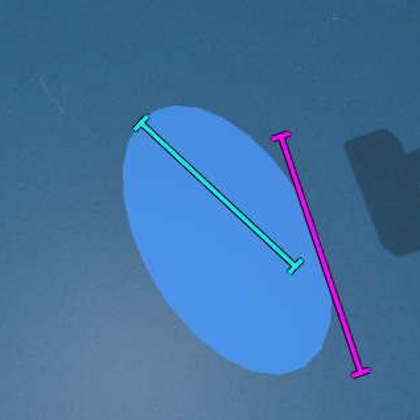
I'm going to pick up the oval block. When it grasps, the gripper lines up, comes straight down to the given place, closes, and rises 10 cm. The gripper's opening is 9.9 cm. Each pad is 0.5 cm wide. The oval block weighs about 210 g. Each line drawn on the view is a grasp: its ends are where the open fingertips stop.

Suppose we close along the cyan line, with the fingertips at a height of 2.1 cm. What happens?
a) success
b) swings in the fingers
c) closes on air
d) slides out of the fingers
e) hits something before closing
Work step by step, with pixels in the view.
Open fingertips: [141, 122] and [295, 266]
Way in: a finger hits the oval block at [307, 259].
Answer: e
